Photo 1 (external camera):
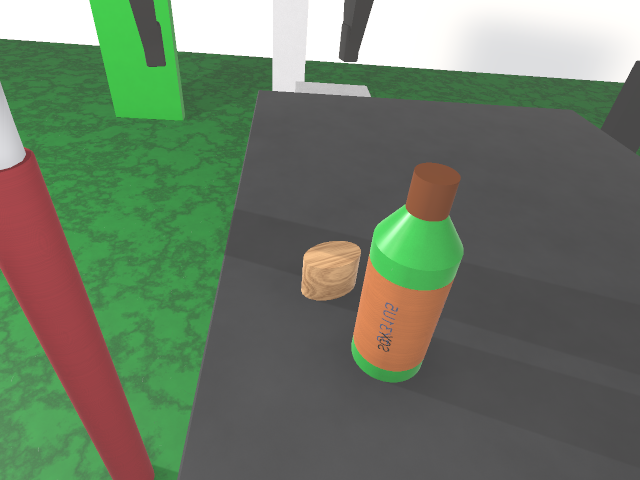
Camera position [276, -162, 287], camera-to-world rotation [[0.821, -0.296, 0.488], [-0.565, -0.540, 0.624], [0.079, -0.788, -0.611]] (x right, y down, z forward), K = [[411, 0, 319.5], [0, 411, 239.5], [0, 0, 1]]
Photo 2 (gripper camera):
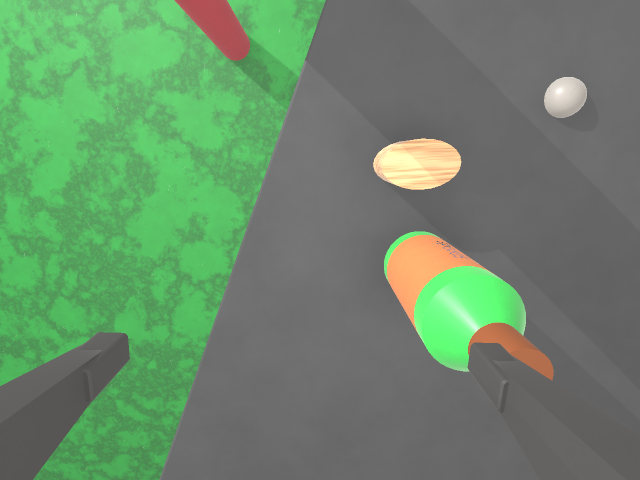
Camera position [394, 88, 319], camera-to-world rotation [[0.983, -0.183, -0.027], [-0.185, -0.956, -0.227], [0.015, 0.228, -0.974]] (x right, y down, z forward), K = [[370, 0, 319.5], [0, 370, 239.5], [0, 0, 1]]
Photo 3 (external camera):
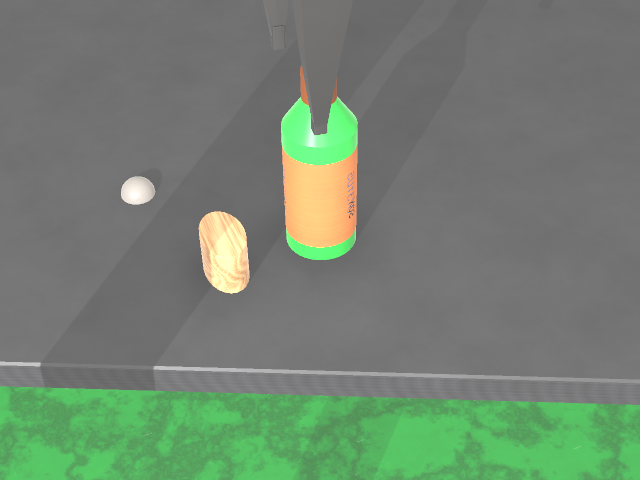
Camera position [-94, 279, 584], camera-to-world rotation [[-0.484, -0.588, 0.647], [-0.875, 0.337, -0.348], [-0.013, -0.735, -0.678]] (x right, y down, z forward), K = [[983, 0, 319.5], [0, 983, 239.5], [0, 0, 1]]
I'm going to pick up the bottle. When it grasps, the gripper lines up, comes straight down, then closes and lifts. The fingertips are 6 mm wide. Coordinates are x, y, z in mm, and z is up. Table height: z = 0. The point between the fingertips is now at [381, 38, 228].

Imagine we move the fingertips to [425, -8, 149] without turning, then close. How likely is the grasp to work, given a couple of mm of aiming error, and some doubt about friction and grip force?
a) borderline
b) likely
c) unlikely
c
